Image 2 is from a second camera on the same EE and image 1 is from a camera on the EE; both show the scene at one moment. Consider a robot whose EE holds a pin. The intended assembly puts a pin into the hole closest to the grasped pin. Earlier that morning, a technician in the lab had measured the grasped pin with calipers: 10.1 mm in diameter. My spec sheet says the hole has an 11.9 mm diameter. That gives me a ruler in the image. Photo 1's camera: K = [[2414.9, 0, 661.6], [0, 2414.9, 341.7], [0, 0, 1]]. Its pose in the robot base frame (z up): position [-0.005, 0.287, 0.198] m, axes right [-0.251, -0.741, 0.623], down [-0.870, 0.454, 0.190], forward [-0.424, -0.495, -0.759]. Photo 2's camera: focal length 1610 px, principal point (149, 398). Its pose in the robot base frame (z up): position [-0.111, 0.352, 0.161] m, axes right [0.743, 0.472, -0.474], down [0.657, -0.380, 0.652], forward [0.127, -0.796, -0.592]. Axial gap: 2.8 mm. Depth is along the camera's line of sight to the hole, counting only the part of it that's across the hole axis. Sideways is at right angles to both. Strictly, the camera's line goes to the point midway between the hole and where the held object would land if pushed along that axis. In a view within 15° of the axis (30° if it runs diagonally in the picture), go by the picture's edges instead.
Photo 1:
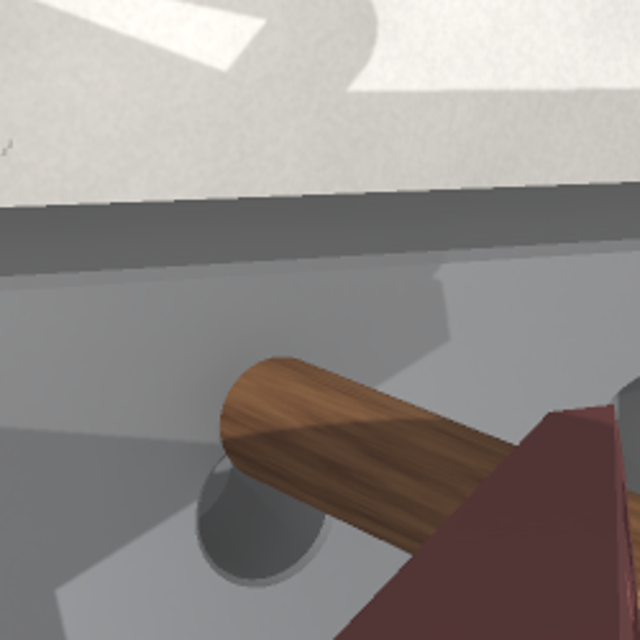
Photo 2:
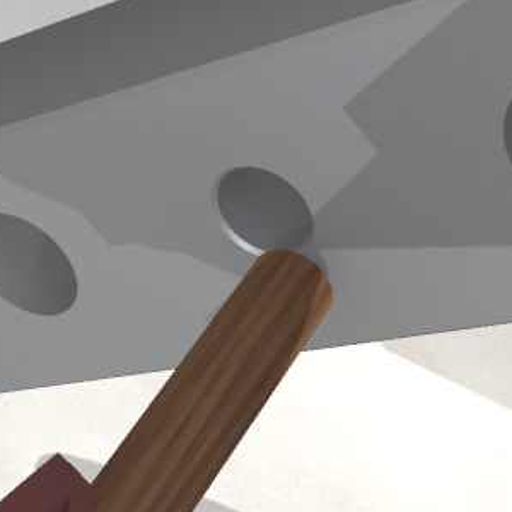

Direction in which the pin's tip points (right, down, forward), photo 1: [-0.62, -0.20, 0.76]
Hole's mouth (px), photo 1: (267, 509)
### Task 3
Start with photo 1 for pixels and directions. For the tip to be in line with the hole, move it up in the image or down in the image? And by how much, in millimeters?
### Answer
Down, 7 mm
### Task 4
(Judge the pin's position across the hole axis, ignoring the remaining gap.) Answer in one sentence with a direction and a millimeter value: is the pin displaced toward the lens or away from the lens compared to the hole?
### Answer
It is displaced 5 mm toward the lens.
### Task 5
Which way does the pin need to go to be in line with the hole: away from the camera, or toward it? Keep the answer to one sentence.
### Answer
It needs to go away from the camera.
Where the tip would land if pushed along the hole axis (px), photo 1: (258, 411)
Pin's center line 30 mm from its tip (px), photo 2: (169, 460)
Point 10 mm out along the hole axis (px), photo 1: (331, 541)
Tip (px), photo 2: (292, 285)
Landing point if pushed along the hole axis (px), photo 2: (302, 270)
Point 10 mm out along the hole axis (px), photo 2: (222, 266)
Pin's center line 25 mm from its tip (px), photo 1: (452, 495)
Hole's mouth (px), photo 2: (261, 214)
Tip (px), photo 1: (276, 418)
